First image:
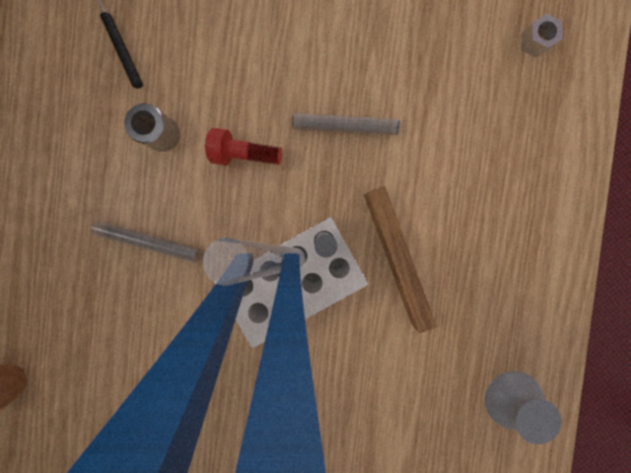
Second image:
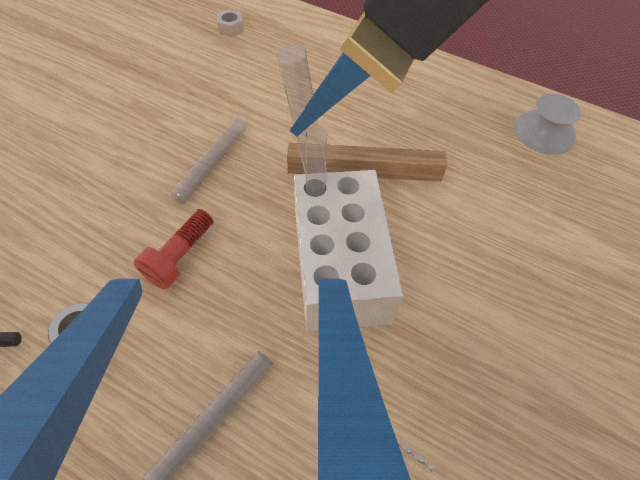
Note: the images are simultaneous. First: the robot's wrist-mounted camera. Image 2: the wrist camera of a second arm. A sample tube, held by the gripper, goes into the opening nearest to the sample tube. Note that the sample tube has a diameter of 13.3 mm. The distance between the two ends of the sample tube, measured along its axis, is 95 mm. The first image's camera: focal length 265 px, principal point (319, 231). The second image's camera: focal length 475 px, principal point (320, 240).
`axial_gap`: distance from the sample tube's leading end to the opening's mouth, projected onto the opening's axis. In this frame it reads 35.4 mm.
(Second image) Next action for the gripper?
Swing the sample tube's back end 8° right and 4° farther from the camera, pivoting on its tip. Shift the sample tube 1.7 mm right and 2.3 mm closer to the camera. Then push it straight in.
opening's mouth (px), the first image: (297, 256)
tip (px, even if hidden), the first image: (294, 258)
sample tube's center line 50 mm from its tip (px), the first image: (271, 259)
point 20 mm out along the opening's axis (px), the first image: (294, 259)
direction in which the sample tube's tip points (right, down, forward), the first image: [0.11, 0.09, 0.99]
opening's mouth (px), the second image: (318, 215)
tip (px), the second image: (317, 178)
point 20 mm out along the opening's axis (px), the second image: (319, 197)
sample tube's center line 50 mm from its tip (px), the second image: (305, 122)
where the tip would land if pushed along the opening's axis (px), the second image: (316, 212)
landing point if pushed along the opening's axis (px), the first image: (299, 252)
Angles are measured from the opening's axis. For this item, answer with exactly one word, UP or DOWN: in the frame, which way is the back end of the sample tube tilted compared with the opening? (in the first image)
UP
